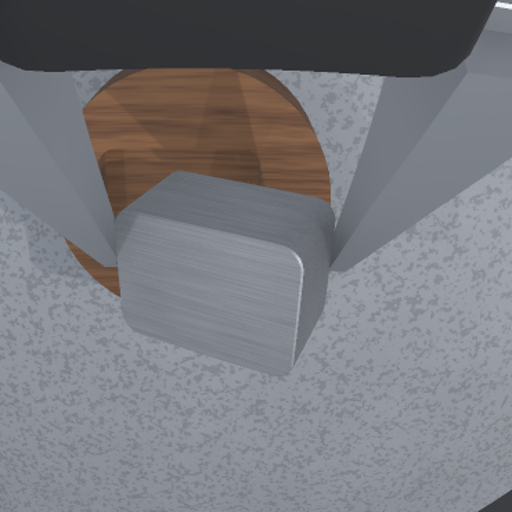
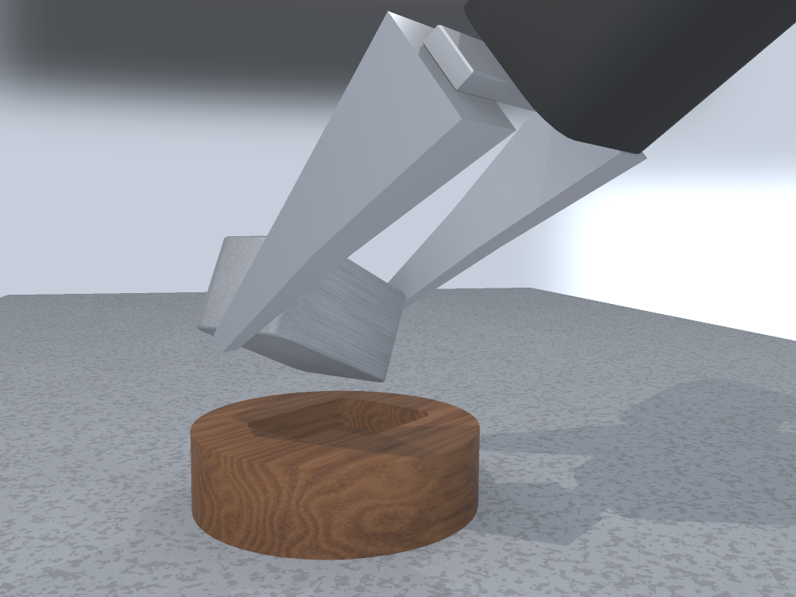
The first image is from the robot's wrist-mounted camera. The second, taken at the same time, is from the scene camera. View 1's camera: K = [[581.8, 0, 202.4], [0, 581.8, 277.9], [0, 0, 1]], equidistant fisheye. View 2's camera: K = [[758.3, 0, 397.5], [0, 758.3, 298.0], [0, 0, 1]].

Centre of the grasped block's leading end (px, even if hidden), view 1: (245, 244)
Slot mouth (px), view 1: (179, 206)
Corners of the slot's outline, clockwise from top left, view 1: (96, 149), (261, 149), (256, 260), (106, 258)
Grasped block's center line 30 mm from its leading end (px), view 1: (206, 291)
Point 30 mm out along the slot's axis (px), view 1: (172, 245)
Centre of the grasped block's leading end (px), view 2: (293, 356)
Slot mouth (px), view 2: (341, 419)
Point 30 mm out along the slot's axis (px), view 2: (341, 340)
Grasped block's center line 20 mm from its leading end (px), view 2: (308, 302)
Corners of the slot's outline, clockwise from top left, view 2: (239, 425), (346, 396), (436, 413), (333, 448)
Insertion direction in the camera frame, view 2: [-0.01, 1.00, 0.10]
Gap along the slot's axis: 27 mm
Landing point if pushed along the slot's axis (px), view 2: (293, 432)
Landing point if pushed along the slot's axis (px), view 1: (244, 209)
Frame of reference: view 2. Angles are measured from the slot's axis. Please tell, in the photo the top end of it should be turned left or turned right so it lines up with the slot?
left
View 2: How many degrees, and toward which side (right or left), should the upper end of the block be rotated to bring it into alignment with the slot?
15° to the left
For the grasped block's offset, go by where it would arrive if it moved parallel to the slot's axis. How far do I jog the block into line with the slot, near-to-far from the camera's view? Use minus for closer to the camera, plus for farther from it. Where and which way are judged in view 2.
+17 mm
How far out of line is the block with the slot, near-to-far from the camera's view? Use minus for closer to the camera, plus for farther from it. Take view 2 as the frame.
-17 mm
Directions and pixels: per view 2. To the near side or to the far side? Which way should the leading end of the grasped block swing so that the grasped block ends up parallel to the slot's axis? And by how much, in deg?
Far side, 19°
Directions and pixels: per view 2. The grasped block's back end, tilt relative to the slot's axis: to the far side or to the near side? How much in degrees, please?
Far side, 19°
